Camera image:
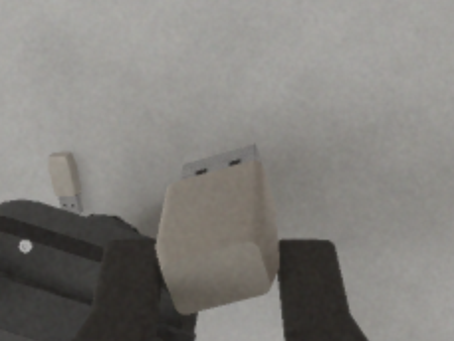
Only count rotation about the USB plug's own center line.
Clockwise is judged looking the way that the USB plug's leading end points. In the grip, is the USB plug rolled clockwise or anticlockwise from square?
anticlockwise

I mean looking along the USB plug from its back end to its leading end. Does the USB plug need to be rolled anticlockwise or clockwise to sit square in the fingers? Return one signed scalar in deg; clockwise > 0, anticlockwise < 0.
17

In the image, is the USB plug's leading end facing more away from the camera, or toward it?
away

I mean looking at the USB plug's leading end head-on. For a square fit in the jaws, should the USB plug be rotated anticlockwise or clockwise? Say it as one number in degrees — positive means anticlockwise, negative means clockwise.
17

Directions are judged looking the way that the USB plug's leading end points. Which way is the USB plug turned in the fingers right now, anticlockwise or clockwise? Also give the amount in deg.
anticlockwise, 17 deg
